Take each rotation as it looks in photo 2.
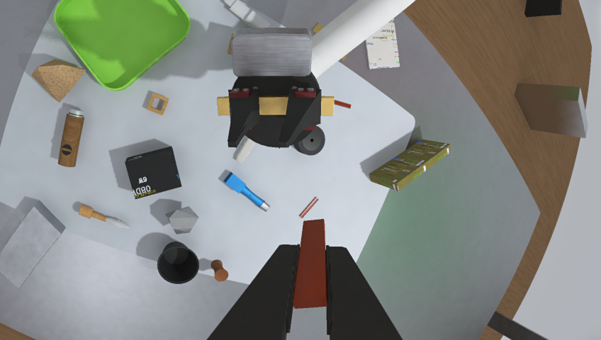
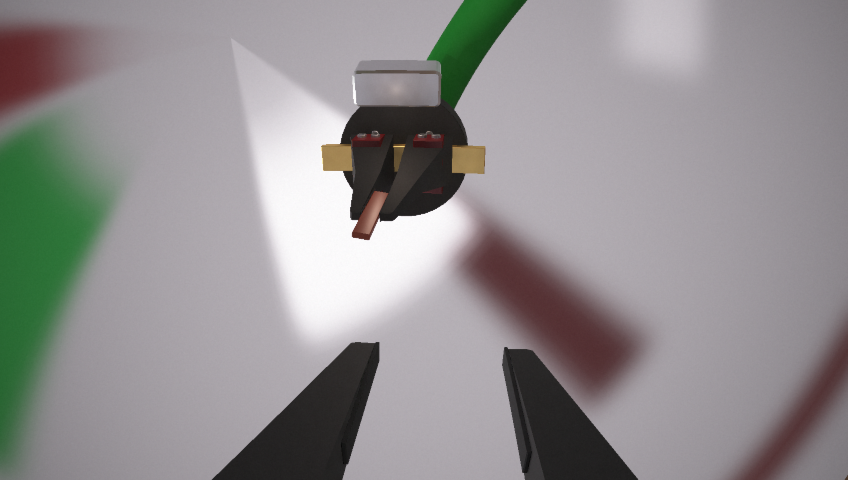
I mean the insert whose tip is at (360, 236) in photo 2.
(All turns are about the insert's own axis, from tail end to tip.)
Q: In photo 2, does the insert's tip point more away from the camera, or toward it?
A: toward
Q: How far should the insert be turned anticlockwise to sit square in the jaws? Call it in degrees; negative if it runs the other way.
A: 8.8
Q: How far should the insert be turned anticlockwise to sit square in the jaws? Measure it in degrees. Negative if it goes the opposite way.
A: 8.8
